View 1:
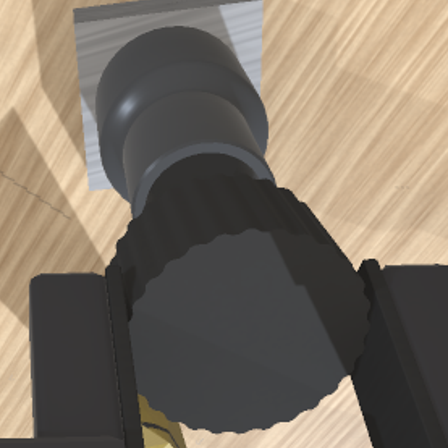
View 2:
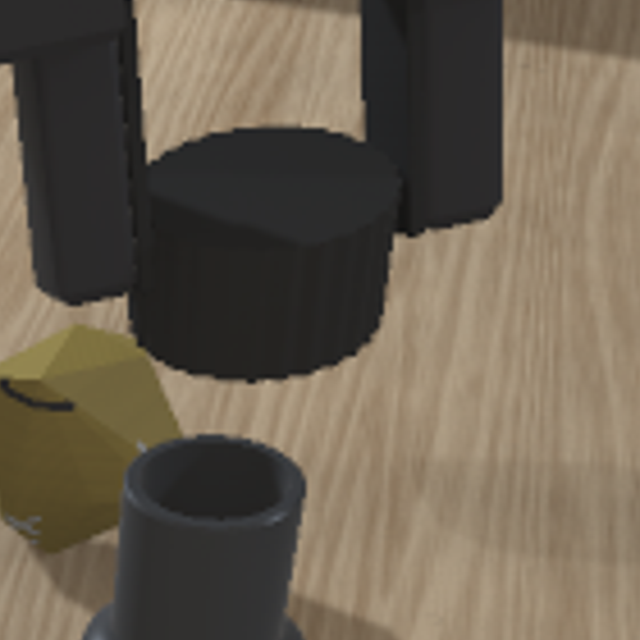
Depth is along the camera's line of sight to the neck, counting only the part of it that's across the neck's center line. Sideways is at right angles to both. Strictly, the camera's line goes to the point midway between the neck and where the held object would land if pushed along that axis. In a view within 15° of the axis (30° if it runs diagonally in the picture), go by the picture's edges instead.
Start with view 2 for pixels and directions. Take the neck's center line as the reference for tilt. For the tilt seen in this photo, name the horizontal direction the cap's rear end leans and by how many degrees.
Left, 3°

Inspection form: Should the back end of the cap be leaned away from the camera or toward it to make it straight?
The back end should be leaned 3° away from the camera.

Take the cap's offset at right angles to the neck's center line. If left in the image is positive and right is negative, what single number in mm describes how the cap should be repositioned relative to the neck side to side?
+1.9 mm

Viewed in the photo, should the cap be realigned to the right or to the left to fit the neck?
Left

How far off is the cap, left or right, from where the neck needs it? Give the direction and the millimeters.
1.9 mm right
